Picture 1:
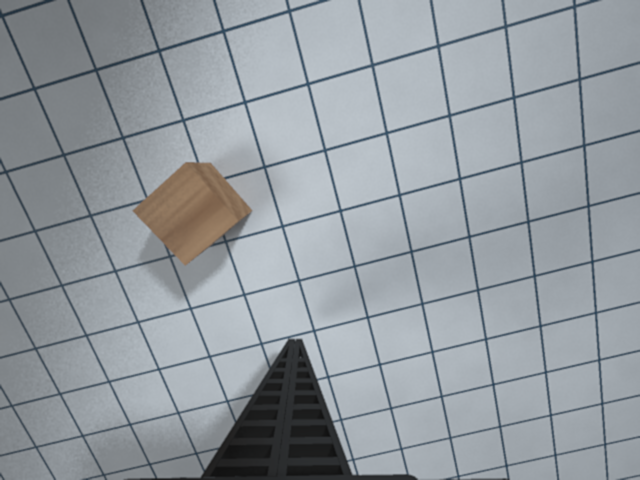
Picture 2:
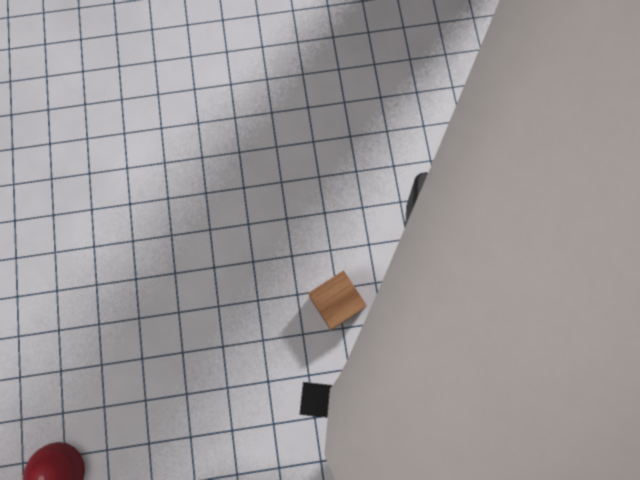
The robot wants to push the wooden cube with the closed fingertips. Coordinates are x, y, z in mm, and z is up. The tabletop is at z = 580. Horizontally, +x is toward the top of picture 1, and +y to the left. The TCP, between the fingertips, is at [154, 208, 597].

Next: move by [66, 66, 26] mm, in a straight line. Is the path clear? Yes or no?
Yes
